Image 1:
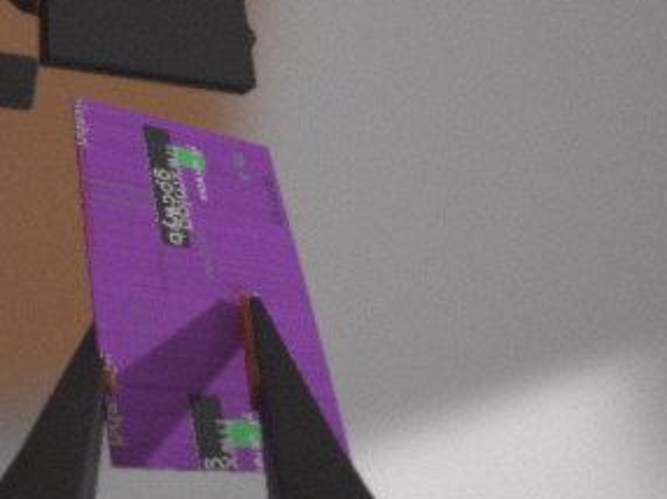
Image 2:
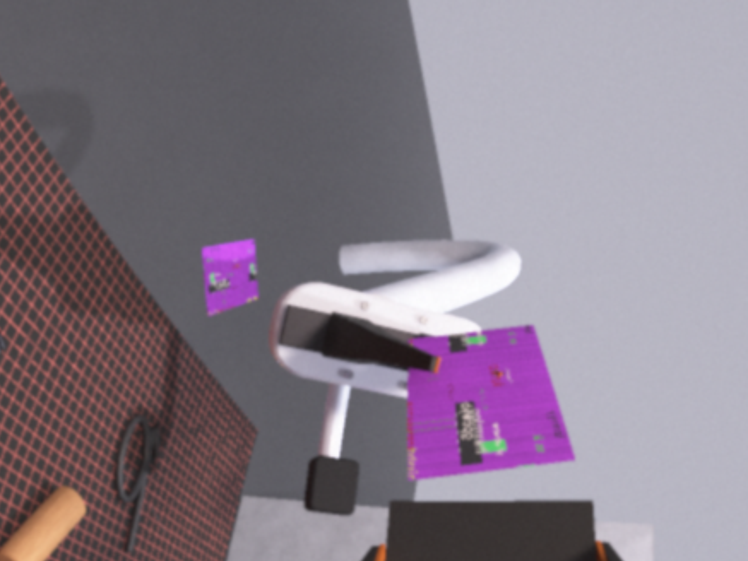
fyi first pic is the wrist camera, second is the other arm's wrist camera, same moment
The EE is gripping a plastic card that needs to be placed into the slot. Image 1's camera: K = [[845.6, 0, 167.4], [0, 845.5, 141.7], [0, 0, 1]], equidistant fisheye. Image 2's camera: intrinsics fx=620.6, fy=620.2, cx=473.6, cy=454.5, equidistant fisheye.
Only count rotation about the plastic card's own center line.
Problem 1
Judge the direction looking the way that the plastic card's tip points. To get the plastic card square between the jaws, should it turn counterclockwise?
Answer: Yes
